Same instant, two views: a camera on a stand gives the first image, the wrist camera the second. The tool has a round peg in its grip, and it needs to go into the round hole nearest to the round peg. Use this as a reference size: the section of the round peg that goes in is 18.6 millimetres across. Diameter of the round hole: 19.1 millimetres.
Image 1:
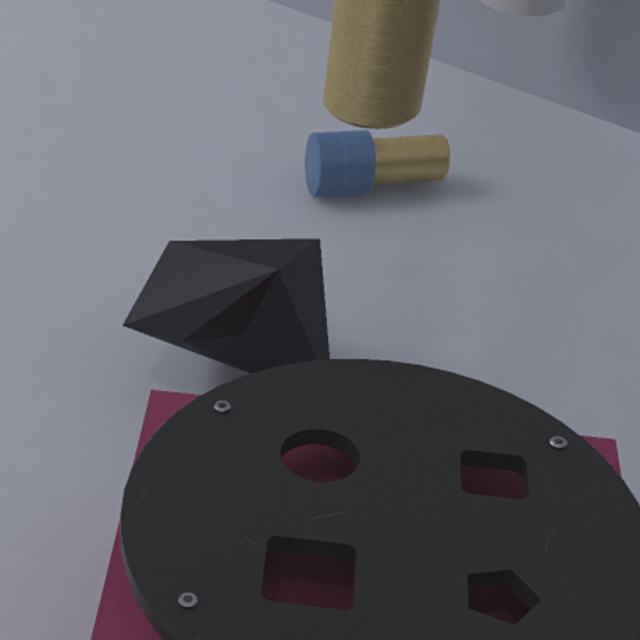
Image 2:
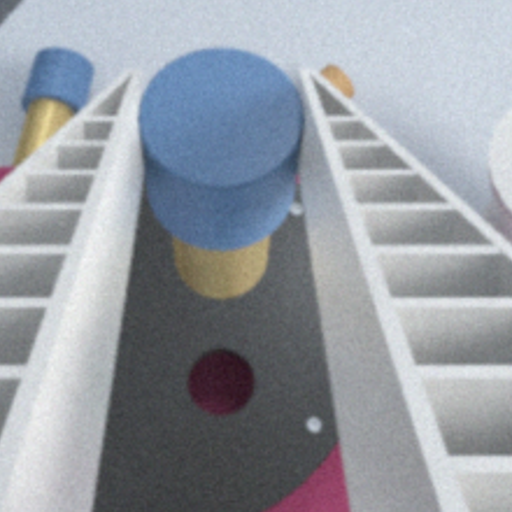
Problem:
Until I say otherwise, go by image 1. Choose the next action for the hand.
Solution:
It's lined up and straight, so push it straight in.
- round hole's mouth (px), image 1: [320, 455]
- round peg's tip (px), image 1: [371, 108]
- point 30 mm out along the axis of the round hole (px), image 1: [334, 353]
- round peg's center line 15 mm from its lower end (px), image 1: [382, 30]
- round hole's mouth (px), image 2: [221, 381]
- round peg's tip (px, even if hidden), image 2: [221, 257]
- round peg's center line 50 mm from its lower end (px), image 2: [221, 133]
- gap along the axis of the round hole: 88.0 mm
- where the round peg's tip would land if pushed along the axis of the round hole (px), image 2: [221, 381]
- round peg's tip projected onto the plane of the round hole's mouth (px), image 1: [320, 455]

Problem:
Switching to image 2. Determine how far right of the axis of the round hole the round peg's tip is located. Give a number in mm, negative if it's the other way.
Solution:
0.0
